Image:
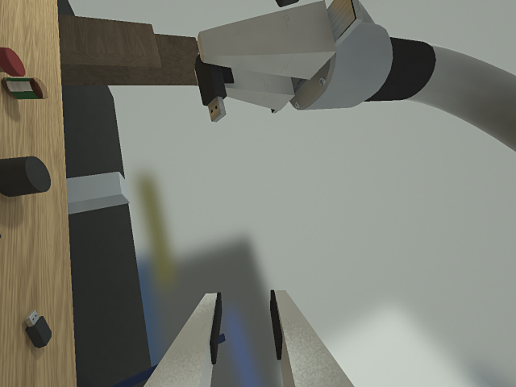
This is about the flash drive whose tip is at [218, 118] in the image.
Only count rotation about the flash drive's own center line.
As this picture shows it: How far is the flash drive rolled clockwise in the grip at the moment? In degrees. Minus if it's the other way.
23.7
